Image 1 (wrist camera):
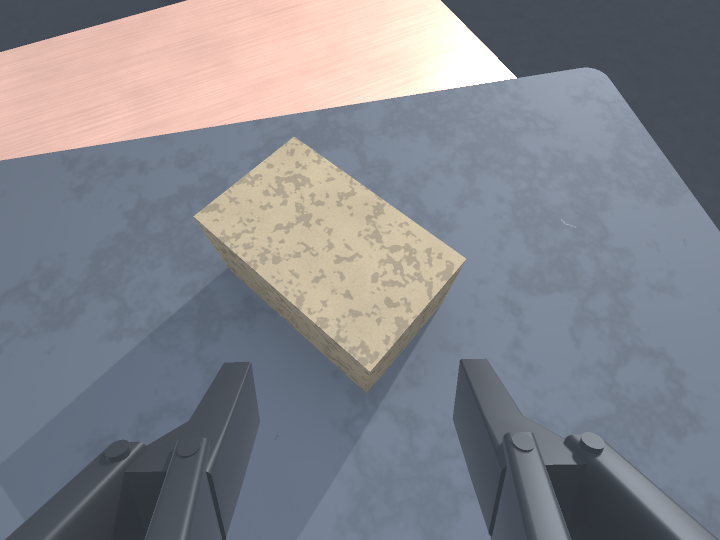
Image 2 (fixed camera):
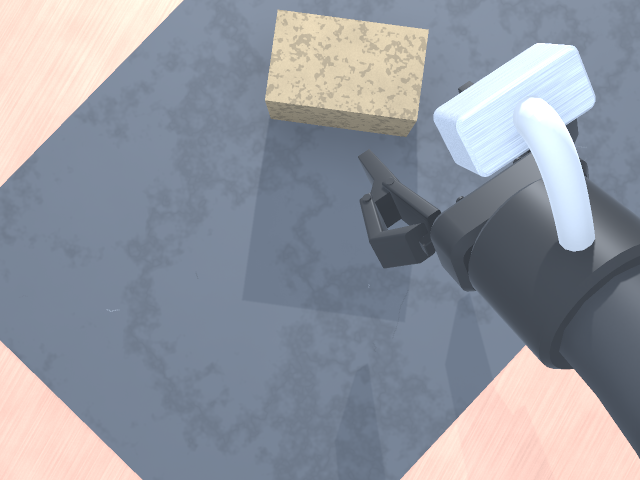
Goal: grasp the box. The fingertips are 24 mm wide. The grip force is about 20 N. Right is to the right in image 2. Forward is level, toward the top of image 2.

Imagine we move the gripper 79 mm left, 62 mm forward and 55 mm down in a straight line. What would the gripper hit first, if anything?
The box
